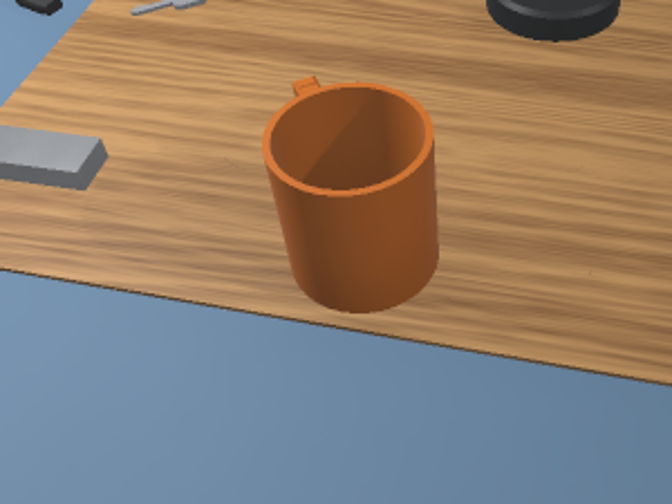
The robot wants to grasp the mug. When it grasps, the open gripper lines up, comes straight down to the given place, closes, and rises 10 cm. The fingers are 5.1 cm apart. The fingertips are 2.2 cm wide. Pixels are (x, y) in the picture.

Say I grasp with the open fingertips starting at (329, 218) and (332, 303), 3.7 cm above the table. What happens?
It's held firmly, and lifts cleanly.
